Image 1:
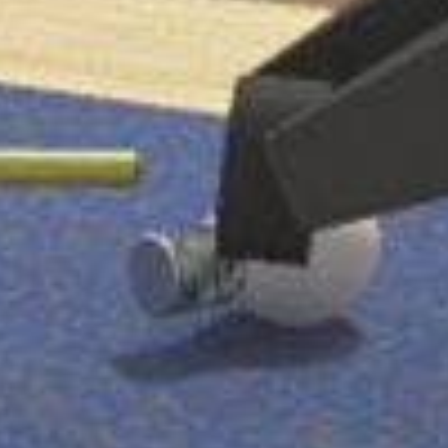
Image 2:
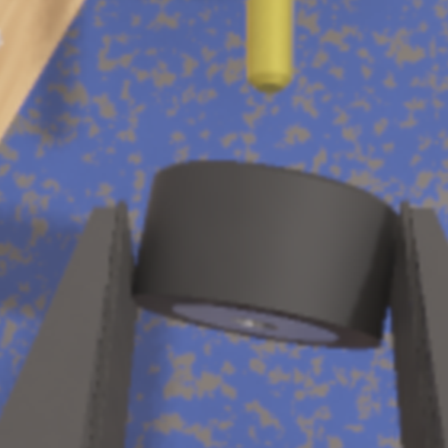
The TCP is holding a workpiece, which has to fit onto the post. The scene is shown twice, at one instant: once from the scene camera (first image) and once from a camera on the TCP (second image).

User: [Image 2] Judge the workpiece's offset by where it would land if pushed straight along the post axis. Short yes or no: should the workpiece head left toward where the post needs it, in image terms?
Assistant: Yes
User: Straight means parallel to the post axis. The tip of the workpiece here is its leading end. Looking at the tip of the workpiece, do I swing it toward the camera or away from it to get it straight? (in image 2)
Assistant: Away
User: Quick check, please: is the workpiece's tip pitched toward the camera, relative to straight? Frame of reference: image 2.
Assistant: Yes
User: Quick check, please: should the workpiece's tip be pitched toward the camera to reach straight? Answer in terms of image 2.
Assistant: No
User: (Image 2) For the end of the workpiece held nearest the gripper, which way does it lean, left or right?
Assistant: left
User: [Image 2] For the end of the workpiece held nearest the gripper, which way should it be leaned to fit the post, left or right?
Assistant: right
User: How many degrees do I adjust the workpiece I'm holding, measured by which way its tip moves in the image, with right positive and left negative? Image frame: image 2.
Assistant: -9.9°
